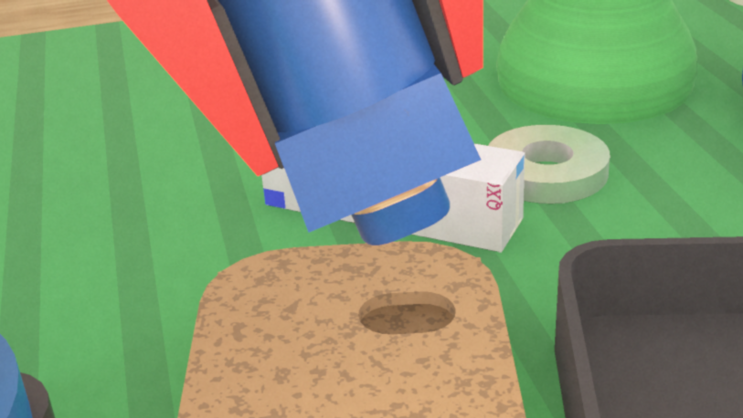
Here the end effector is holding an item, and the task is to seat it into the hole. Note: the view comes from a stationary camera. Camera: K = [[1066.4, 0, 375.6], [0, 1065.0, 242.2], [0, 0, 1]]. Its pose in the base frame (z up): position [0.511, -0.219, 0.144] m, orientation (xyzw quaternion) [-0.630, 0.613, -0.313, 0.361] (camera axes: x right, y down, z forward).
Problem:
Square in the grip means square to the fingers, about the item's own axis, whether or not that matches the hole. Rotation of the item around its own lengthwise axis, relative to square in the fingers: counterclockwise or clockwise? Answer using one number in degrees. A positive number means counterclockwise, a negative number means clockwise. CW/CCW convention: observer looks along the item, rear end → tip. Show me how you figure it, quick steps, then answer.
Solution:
Across its tip, its midline runs from [366, 241] to [448, 206]
Square in the fingers, that would run from [367, 243] to [446, 204]
So it's rolled about 10° clockwise
Answer: -10
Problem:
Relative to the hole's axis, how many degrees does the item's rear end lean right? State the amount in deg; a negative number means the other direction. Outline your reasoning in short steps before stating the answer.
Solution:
Tip at [407, 223]
30 mm back along its center line: [345, 77]
If it were straight, that would be at [401, 75]
The difference has a component of 57.2 px left
At about 5.77 px/mm, that's 57.2 / 5.77 = 9.9 mm
Its rear end leans asin(9.9 / 30) = 19° that way, so its tip points right
Answer: -19
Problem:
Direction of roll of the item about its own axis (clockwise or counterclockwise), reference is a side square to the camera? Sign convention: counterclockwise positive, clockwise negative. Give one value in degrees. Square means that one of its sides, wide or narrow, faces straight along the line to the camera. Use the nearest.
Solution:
-1
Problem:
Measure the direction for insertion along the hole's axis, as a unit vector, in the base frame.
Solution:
[0.00, 0.00, -1.00]
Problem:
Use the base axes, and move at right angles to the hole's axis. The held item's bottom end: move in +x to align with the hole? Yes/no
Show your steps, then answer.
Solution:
Move right ≈ -0.8 mm, along [0.05, -1.00, 0.00]
Move away from the camera ≈ 10.1 mm, along [1.00, 0.05, 0.00]
x: -0.8 × 0.05 + 10.1 × 1.0 = 10.1 mm
Answer: Yes
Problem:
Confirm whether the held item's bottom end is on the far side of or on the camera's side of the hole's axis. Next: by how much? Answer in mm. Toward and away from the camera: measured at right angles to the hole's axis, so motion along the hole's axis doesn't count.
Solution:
Camera's side, 10.1 mm
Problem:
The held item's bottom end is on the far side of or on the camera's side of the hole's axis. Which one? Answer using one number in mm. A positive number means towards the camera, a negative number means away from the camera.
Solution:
+10.1
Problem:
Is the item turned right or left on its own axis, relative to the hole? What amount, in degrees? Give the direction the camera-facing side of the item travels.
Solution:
Right, 7°
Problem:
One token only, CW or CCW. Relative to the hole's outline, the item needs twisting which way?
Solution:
CW
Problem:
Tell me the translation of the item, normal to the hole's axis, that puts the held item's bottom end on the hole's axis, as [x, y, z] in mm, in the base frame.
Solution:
[10.1, 1.3, 0.0]
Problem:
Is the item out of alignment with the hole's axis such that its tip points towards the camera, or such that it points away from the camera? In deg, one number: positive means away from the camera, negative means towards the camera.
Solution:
-10
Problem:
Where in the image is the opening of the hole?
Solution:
[406, 312]
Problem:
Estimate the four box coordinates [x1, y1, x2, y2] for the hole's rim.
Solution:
[358, 291, 455, 334]
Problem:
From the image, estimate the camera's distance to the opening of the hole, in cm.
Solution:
22.3 cm
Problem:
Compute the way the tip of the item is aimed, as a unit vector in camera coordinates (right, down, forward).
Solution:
[0.37, 0.85, 0.36]
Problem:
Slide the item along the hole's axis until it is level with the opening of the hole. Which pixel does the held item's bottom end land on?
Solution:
[411, 342]
